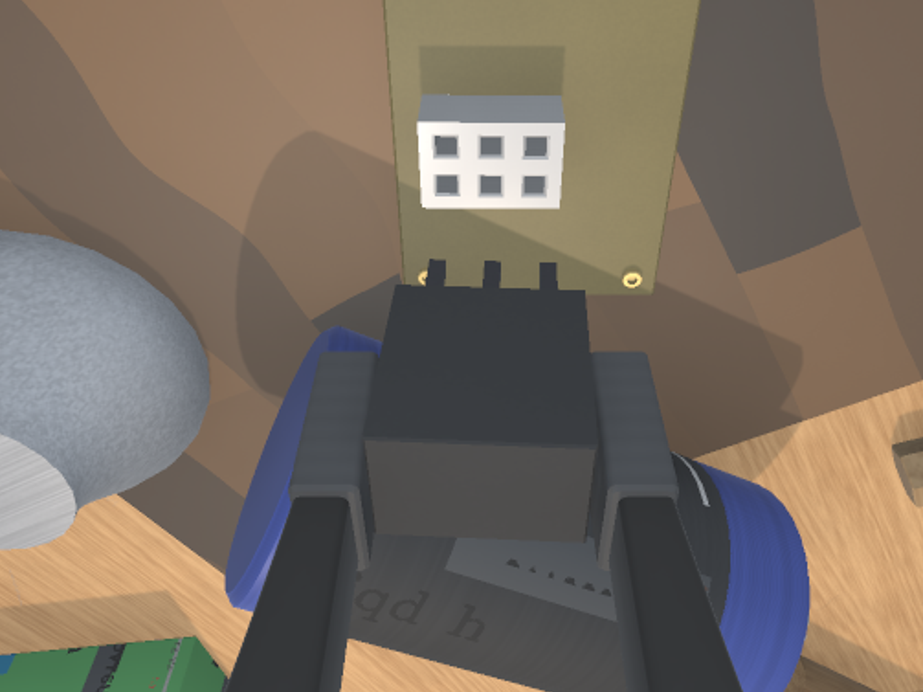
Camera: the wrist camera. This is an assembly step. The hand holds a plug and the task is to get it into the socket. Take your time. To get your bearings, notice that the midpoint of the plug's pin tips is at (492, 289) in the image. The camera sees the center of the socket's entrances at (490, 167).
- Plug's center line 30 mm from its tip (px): (482, 447)
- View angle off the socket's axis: 30°
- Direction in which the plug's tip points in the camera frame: [0.05, -0.59, 0.81]
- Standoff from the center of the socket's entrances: 33 mm
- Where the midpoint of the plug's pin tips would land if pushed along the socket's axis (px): (492, 174)

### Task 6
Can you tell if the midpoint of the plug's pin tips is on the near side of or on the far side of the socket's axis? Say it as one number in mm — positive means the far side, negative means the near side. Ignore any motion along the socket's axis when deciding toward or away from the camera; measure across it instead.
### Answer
2

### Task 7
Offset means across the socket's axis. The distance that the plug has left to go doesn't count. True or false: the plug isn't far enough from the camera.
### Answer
False

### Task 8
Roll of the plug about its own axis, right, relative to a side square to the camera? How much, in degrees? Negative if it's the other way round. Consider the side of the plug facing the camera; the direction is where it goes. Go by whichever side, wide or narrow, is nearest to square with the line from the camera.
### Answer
-2

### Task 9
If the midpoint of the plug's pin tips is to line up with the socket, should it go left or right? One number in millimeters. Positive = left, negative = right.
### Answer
0

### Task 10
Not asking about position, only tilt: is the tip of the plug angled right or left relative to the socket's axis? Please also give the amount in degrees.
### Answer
Right, 2°

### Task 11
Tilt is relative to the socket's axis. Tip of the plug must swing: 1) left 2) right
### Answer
1
